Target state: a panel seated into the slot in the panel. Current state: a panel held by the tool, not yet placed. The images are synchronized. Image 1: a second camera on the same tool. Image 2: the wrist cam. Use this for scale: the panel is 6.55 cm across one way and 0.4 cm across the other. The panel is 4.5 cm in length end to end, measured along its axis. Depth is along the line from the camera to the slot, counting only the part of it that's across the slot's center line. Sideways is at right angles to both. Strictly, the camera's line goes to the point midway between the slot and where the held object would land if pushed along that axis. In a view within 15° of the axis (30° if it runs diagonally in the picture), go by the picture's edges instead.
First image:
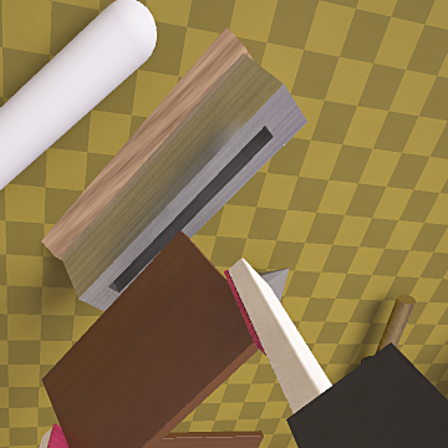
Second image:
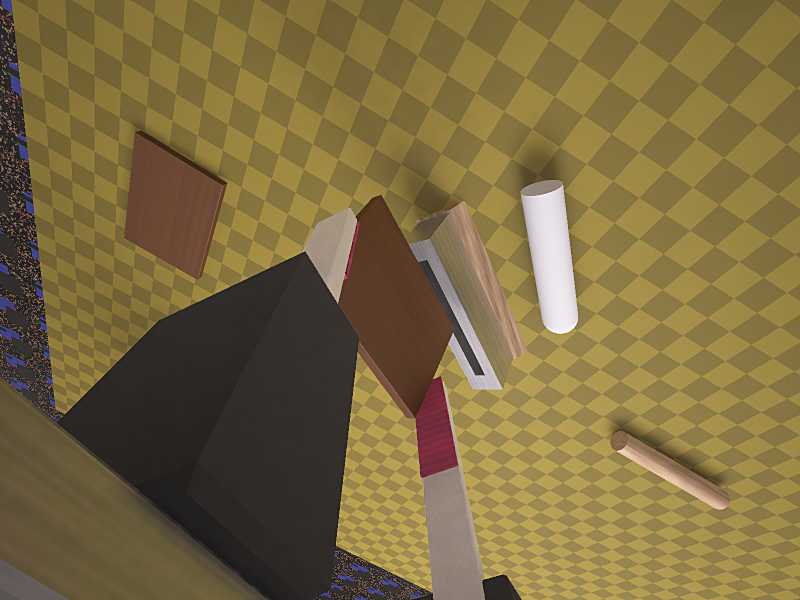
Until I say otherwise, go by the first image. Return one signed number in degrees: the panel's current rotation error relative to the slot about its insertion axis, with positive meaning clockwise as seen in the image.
2
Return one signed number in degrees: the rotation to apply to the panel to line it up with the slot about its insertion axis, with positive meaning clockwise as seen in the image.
-2
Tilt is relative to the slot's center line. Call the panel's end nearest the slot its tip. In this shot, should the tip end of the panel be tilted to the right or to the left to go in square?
It should be tilted to the right.
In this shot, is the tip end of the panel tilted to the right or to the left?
It's tilted to the left.
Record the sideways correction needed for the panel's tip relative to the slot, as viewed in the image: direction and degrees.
Right, 4°
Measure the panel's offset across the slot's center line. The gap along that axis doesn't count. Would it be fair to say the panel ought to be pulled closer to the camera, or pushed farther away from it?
pulled
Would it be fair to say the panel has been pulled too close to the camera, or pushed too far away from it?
pushed
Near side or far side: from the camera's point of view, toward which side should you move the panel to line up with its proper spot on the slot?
Near side
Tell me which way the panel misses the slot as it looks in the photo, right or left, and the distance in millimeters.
Left, 34.6 millimeters
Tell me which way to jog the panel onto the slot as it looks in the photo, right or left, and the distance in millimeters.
Right, 34.6 millimeters
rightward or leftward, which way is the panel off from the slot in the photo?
leftward
